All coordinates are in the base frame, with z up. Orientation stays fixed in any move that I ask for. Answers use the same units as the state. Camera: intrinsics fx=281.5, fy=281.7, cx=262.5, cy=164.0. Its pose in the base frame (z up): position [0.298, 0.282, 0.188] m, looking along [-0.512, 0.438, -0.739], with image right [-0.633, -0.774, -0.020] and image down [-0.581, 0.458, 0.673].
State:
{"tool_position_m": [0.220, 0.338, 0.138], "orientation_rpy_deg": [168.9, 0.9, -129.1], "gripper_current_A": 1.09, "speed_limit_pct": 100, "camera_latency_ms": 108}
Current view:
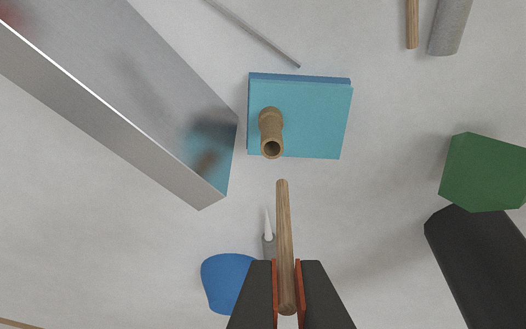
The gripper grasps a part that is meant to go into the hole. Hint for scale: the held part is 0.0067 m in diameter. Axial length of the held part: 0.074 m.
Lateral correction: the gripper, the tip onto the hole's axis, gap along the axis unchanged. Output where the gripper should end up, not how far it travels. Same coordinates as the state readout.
[0.239, 0.330, 0.133]
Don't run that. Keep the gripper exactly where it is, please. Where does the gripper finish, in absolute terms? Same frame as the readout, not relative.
[0.220, 0.338, 0.138]
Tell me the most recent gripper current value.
1.09 A
